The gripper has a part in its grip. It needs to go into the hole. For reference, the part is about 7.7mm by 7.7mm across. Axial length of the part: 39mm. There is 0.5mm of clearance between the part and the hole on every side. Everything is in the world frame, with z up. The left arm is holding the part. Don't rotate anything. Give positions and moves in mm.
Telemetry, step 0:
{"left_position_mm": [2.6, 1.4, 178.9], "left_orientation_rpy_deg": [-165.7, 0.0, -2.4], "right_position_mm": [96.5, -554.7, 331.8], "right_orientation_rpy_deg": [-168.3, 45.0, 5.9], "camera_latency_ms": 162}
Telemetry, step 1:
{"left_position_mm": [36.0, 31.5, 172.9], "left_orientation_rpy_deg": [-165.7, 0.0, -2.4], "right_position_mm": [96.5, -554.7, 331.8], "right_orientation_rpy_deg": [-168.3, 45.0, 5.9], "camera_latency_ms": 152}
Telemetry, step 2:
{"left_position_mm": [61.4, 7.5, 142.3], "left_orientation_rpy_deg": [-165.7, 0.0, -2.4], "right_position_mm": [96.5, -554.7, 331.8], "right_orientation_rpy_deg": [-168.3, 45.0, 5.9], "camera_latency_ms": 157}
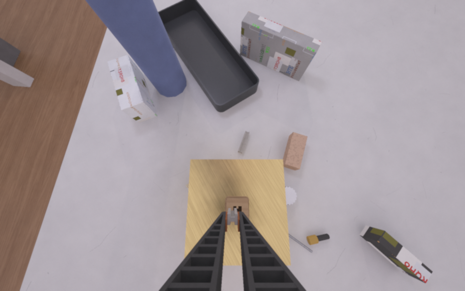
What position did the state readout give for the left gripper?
[61.4, 7.5, 142.3]
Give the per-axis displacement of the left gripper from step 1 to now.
[25.4, -24.0, -30.6]
